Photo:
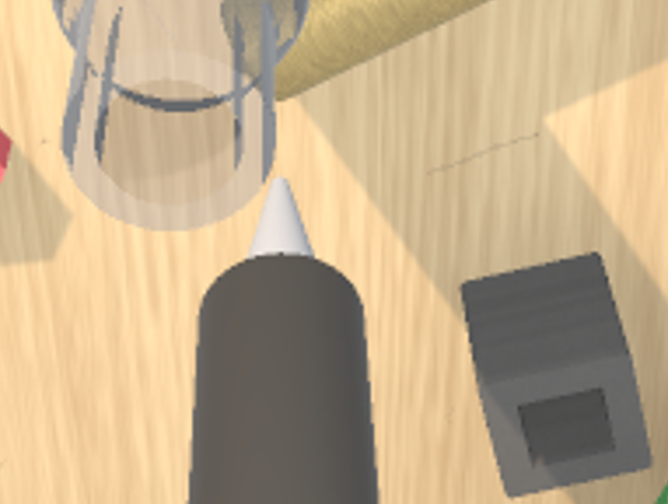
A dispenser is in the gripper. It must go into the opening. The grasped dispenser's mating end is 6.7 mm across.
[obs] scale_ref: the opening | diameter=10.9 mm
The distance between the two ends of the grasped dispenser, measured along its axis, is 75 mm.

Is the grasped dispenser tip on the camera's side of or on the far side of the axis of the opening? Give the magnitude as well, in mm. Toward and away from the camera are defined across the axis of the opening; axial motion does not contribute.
far side, 2.0 mm
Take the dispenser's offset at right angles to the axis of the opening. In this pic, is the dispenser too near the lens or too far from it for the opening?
Too far
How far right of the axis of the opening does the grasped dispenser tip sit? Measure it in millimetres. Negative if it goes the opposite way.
8.2
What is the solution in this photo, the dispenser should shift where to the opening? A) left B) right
A
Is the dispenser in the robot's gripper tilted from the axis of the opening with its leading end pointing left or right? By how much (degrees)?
right, 0.5°
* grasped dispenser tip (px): (279, 184)
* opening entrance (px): (168, 143)
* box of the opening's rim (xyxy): [94, 79, 243, 205]
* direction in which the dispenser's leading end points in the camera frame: [-0.05, -0.50, 0.87]
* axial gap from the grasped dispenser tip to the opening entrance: 2.2 mm
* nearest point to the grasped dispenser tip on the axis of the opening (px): (167, 159)
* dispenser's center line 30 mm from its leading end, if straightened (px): (287, 466)
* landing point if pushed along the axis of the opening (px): (279, 168)
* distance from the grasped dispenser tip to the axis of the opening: 8.4 mm
